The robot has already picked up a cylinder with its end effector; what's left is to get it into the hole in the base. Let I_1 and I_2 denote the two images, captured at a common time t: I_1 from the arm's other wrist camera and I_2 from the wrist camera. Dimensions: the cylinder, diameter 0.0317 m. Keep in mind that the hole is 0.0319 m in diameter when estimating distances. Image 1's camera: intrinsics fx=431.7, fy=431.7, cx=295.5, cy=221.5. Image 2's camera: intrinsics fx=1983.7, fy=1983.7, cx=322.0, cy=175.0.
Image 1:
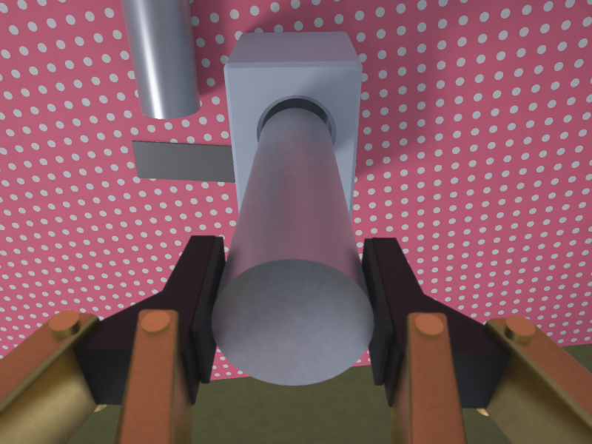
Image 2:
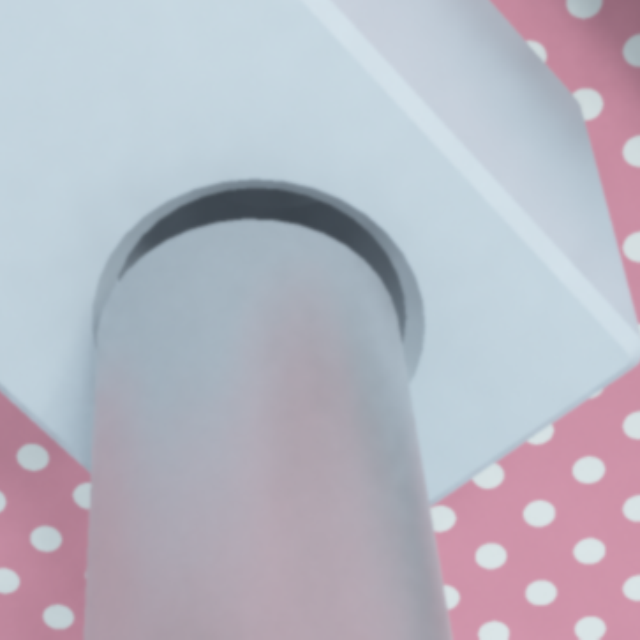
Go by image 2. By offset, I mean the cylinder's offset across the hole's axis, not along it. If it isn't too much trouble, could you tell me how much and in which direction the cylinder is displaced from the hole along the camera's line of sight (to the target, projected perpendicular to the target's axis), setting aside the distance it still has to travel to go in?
1.6 mm toward the camera

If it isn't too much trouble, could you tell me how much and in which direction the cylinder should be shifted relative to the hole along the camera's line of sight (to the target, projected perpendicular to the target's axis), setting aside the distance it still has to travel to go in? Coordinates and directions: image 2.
1.6 mm away from the camera

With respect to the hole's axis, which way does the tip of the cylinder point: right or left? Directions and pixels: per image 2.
Left

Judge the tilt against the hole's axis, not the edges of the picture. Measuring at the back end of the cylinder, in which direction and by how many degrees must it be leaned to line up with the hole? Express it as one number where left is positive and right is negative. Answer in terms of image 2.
+5°

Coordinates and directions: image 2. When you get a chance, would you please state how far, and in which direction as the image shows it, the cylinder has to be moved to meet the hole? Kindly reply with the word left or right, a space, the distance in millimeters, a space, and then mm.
right 0.9 mm

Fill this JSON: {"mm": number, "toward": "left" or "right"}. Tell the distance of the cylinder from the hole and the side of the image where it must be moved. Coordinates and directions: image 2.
{"mm": 0.9, "toward": "right"}

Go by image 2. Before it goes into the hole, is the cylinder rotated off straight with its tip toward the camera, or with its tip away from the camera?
It's rotated with its tip toward the camera.

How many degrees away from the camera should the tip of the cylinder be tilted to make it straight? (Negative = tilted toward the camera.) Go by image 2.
5°
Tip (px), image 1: x=295, y=144
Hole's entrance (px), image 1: x=296, y=134
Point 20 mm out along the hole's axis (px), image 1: x=296, y=153
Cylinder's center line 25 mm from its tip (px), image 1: x=295, y=163
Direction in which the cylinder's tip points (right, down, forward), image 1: [0.00, -0.46, 0.89]
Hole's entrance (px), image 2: x=258, y=327
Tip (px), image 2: x=248, y=346
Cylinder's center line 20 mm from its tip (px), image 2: x=256, y=471
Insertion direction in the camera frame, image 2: [0.01, -0.45, 0.89]
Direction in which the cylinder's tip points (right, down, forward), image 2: [-0.07, -0.53, 0.85]
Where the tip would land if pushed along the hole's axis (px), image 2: x=251, y=314
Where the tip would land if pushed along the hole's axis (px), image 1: x=295, y=138

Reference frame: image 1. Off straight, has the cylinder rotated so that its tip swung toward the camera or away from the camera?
Away from the camera

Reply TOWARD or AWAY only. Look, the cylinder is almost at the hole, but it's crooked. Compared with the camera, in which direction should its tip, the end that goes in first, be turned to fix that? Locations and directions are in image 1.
TOWARD
